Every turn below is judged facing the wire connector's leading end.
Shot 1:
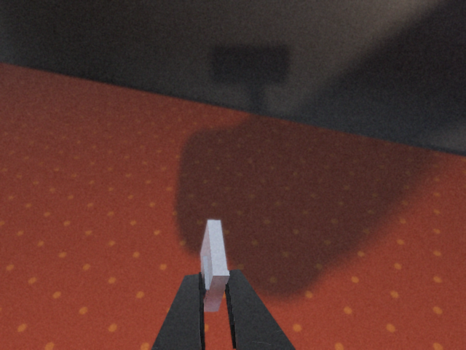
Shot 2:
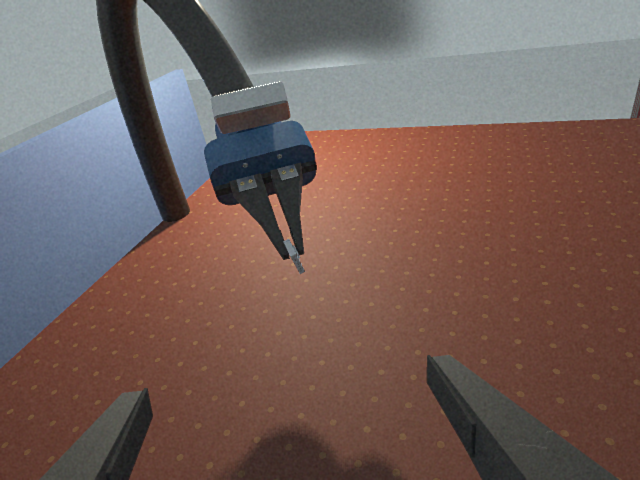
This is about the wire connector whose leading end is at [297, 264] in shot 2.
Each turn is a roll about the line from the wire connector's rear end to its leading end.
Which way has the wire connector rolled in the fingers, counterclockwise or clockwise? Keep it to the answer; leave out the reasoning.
counterclockwise
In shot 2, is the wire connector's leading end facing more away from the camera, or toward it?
toward
